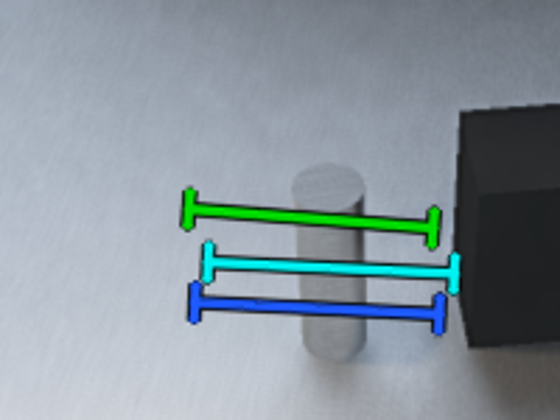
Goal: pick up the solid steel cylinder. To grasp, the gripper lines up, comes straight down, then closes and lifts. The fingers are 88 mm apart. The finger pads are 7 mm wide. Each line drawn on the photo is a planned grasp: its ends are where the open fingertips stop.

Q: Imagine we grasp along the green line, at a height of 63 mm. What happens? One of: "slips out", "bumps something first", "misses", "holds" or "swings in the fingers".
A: holds
